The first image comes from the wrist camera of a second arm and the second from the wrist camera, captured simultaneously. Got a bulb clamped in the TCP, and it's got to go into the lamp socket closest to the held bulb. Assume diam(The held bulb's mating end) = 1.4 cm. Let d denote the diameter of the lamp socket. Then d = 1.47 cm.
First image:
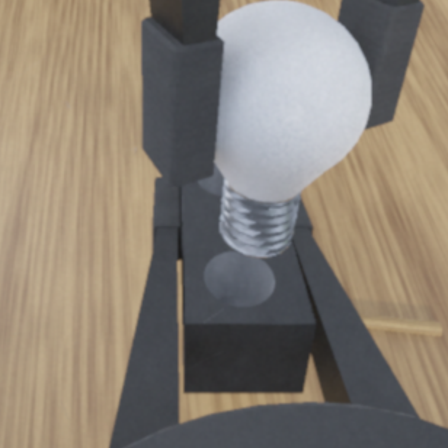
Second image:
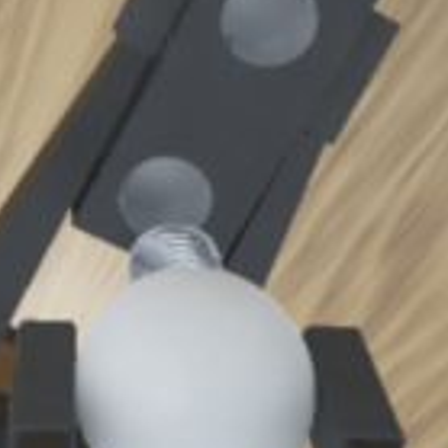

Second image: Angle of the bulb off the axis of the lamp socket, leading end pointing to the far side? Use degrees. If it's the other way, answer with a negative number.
-3
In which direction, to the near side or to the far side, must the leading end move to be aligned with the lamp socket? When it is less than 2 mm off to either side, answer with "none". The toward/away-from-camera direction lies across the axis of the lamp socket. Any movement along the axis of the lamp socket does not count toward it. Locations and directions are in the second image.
Near side
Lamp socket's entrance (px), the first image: (239, 277)
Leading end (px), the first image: (255, 231)
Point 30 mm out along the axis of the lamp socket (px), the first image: (249, 159)
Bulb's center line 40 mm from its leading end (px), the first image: (281, 43)
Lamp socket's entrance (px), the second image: (165, 199)
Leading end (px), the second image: (174, 262)
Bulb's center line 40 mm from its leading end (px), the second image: (199, 430)
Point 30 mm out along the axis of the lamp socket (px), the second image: (181, 286)
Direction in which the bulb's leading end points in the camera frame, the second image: [0.01, -0.32, 0.95]
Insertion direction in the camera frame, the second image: [0.01, -0.28, 0.96]
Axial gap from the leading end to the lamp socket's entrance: 15.3 mm
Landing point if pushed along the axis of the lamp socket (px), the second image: (166, 219)
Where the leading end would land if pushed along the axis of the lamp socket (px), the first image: (249, 289)
